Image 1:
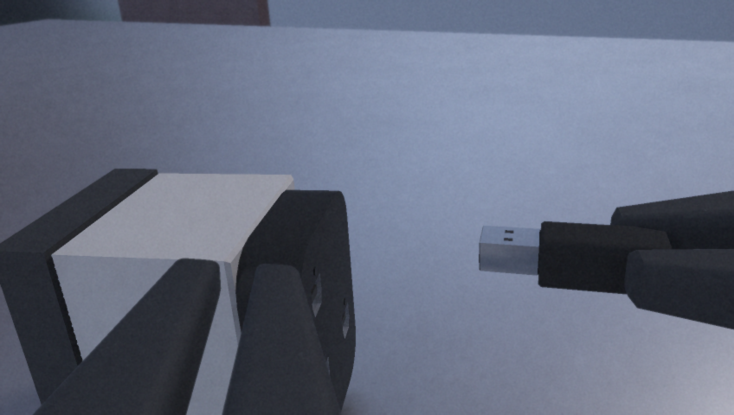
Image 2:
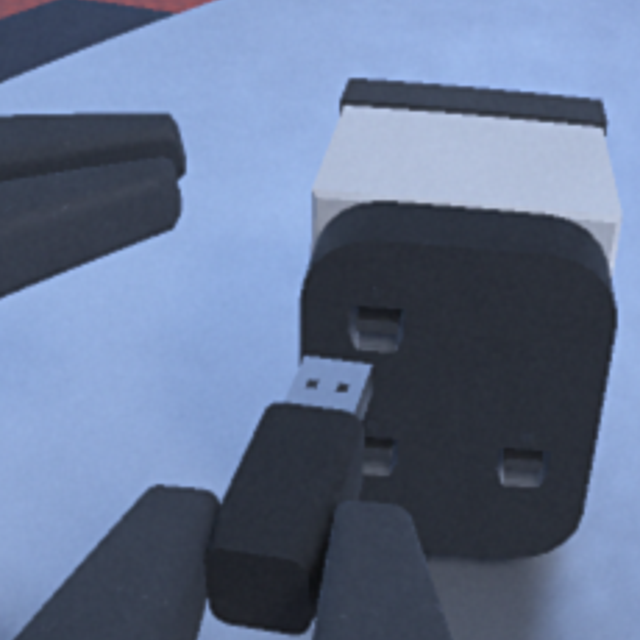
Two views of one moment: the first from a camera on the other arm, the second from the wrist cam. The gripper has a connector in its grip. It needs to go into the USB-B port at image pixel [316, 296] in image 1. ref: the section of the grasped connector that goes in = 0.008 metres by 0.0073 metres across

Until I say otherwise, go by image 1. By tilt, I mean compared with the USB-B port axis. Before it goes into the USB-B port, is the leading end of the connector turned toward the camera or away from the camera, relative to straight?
away
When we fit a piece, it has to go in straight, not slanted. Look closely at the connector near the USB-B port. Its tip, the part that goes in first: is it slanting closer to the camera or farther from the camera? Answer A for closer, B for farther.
B
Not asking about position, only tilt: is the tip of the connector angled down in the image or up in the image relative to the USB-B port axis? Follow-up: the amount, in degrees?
3° up
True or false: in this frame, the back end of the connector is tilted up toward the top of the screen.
False
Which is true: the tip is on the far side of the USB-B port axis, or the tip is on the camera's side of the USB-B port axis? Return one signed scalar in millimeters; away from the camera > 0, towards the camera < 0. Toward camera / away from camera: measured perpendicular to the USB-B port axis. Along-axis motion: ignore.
-9
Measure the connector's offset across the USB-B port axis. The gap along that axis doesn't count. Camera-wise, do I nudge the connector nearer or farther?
farther
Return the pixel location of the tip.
(480, 249)
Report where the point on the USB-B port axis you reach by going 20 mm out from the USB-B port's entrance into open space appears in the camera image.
(402, 300)
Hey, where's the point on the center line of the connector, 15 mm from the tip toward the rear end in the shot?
(554, 254)
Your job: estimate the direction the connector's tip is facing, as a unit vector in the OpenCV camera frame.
[-0.96, -0.05, 0.26]
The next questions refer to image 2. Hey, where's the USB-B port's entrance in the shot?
(376, 329)
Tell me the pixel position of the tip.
(338, 385)
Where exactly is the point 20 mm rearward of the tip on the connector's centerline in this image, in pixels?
(297, 490)
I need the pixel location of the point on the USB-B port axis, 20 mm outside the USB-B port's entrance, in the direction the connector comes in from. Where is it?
(362, 403)
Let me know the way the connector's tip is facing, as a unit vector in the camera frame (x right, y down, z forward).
[0.09, -0.54, 0.84]
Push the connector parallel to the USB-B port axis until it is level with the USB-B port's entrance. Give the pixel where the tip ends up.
(370, 244)
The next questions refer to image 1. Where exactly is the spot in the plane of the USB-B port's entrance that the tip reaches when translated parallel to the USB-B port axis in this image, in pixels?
(309, 243)
